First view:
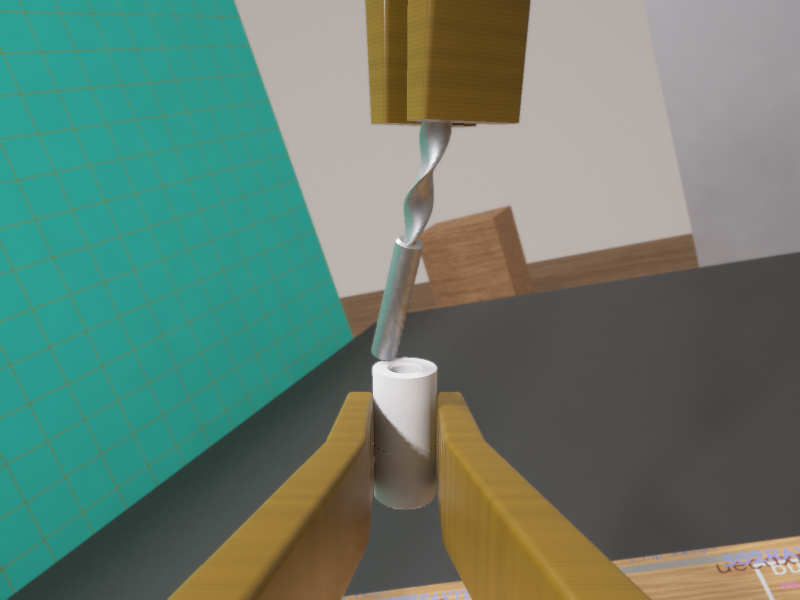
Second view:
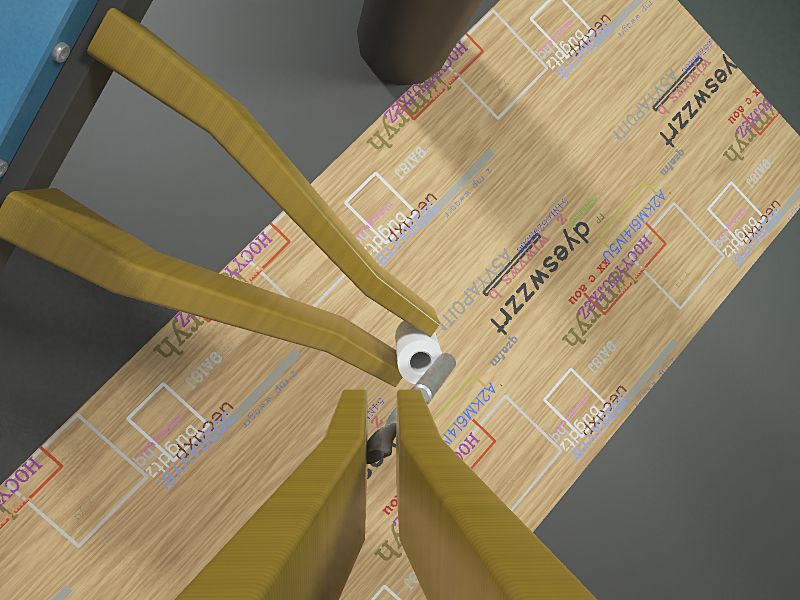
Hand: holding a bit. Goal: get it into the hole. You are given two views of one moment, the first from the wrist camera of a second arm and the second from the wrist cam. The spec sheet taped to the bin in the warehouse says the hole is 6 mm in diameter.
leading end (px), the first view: [383, 354]
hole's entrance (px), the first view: [404, 367]
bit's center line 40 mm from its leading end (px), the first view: [426, 171]
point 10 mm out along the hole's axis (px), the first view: [404, 319]
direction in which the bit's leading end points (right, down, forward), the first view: [-0.20, 0.86, 0.47]
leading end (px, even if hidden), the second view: [446, 361]
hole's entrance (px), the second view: [420, 362]
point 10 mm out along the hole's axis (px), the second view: [423, 374]
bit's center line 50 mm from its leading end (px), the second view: [387, 437]
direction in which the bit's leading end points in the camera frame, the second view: [0.31, -0.21, 0.93]
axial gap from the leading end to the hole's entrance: 0.9 mm
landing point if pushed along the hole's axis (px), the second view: [446, 360]
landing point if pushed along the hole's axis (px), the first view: [383, 358]
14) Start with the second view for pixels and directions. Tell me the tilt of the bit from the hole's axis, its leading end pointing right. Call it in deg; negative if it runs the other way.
19.5
